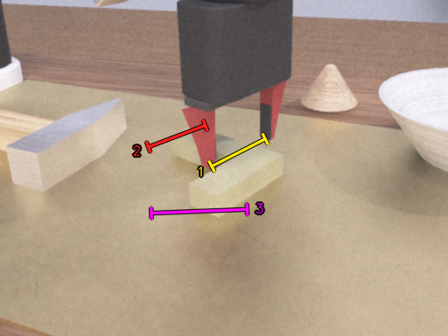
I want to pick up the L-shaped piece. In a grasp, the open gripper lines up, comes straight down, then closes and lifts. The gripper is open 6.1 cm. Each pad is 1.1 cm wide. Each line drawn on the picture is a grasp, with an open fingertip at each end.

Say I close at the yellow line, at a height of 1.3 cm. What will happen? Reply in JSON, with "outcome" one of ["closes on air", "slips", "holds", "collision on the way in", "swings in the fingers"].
{"outcome": "holds"}
